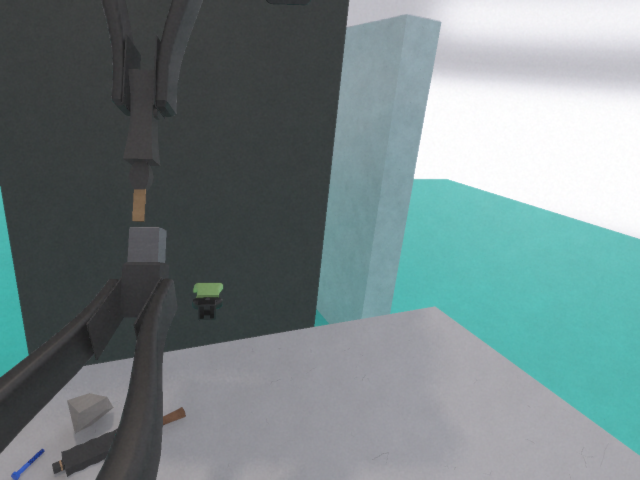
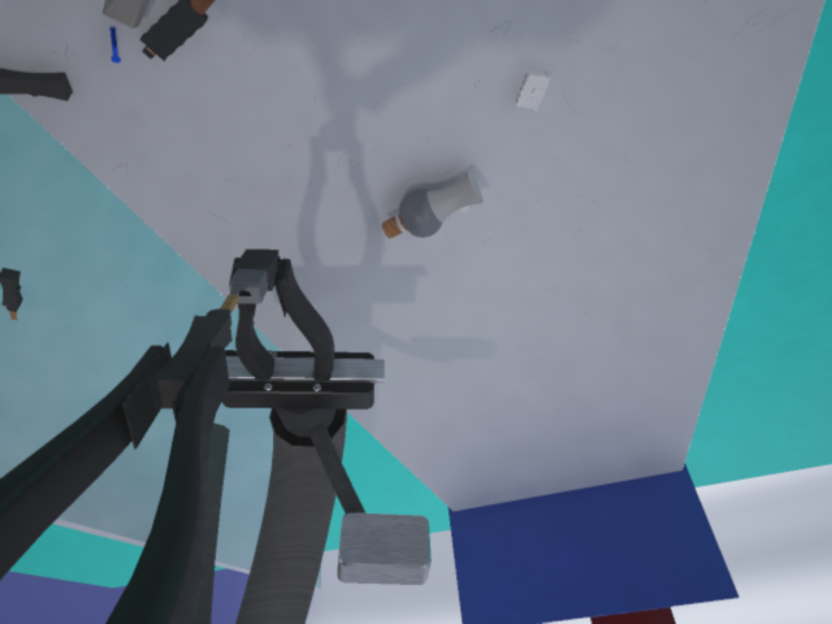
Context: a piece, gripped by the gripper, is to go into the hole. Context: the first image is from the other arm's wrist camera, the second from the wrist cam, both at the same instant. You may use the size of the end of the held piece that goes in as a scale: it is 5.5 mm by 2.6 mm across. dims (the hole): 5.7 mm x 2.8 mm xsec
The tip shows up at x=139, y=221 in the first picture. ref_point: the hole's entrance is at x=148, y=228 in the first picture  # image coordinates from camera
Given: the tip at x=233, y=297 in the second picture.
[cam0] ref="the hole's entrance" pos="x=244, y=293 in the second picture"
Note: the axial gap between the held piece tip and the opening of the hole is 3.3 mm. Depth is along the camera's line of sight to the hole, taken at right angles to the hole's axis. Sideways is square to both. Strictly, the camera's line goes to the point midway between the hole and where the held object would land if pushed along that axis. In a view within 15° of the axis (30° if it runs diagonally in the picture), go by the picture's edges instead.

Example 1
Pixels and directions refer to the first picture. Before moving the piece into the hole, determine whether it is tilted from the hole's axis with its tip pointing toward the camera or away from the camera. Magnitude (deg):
0°

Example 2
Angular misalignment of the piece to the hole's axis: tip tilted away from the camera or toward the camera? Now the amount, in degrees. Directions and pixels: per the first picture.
0°
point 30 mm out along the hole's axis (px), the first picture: x=151, y=166
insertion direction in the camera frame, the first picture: [0.00, 0.99, -0.12]
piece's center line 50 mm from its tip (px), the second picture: x=195, y=357
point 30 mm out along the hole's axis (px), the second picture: x=226, y=325
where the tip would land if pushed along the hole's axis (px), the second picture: x=235, y=293
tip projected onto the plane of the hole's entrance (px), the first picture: x=138, y=228

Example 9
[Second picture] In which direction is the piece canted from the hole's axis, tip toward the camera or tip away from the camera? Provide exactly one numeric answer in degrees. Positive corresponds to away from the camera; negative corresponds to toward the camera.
0

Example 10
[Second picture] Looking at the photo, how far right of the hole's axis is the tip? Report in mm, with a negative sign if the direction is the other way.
-3.6

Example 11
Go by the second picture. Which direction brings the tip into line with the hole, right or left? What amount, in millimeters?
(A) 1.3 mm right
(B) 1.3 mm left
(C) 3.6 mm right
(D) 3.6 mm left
C
